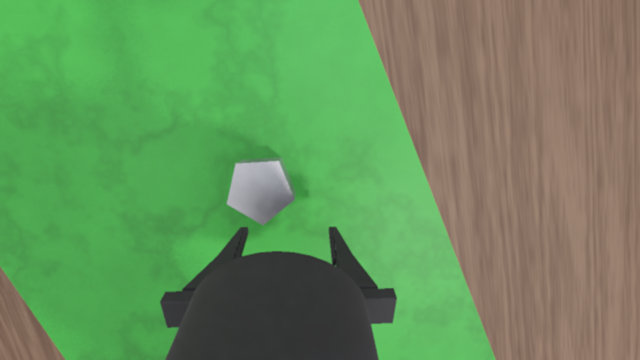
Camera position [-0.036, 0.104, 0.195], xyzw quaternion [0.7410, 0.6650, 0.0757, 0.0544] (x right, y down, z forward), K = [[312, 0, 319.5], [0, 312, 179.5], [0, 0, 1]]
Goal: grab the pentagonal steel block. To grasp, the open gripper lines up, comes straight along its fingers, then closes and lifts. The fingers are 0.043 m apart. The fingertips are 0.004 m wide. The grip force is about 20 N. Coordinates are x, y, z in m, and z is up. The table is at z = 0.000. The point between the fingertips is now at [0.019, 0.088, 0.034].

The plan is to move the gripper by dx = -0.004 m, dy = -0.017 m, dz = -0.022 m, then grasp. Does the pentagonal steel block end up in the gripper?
No

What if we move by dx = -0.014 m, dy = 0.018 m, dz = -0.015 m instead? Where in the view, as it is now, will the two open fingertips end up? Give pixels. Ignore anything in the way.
[280, 194] and [354, 194]

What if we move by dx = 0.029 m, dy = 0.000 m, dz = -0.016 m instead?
[260, 266] and [331, 266]

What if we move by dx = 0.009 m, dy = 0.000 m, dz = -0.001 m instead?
[251, 244] and [330, 243]
